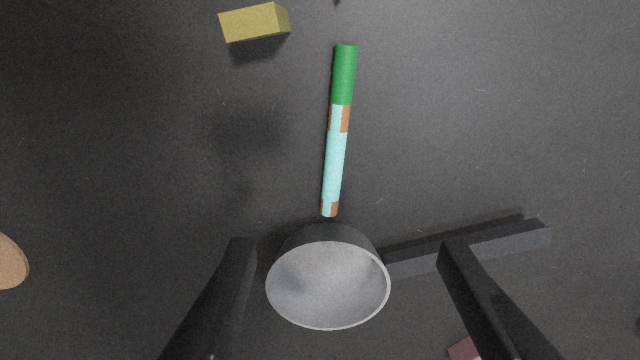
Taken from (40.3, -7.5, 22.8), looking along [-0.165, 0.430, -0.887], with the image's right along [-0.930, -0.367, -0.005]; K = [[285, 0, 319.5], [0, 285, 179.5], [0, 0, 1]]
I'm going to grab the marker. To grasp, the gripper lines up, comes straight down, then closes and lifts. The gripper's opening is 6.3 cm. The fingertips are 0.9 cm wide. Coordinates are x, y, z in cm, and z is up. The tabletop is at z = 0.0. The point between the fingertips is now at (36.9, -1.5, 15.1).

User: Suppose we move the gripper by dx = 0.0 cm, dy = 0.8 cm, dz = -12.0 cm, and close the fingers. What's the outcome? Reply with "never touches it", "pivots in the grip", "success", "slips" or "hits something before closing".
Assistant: never touches it
